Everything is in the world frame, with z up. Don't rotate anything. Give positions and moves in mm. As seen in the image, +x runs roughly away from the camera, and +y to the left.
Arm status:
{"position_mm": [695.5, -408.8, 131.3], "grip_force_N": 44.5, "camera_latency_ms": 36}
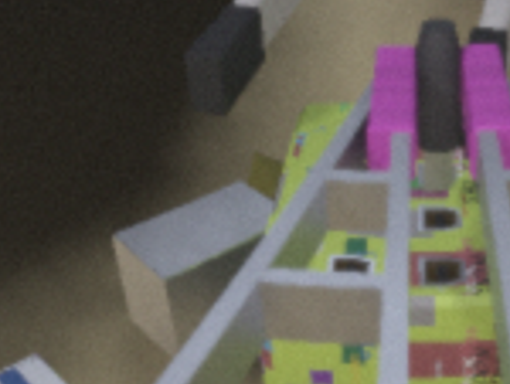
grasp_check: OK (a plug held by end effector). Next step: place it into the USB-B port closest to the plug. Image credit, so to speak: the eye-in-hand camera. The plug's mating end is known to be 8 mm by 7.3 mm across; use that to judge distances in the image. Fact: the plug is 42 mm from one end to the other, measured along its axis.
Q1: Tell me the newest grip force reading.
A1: 44.5 N
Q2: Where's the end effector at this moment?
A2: [695.5, -408.8, 131.3]
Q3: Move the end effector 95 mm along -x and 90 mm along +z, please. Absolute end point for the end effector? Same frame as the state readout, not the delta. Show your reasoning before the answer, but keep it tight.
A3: Now at [695.5, -408.8, 131.3]
Move by [-95.0, 0.0, 90.0]
x: 695.5 - 95.0 = 600.5
y: -408.8 + 0.0 = -408.8
z: 131.3 + 90.0 = 221.3
Final answer: [600.5, -408.8, 221.3]
